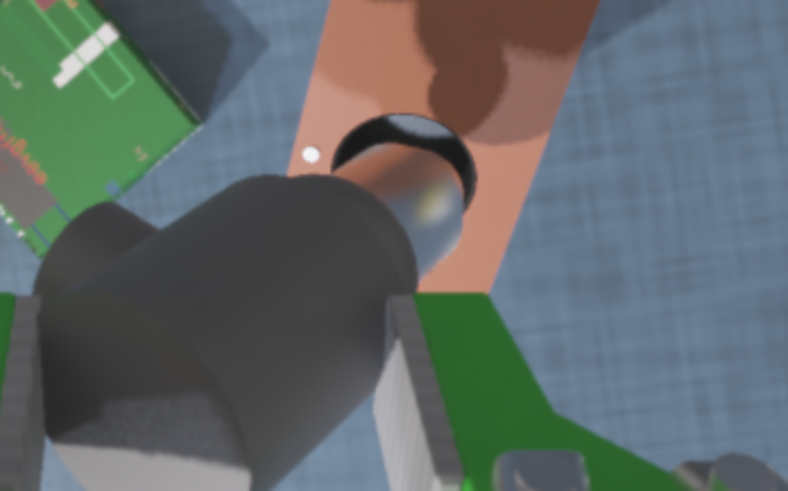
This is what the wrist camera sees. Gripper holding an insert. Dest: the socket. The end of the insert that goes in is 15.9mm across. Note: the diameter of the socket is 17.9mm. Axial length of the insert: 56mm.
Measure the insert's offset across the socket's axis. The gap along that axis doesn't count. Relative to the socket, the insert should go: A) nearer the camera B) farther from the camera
B
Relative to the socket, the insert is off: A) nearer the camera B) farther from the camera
A
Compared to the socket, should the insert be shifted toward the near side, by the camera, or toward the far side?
Toward the far side, 6 mm.
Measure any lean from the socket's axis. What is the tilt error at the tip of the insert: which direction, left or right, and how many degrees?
Right, 24°
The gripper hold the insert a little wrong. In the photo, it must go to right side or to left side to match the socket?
Left side
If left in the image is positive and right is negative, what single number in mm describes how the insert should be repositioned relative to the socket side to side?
+3 mm
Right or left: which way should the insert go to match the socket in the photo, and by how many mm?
Left, 3 mm
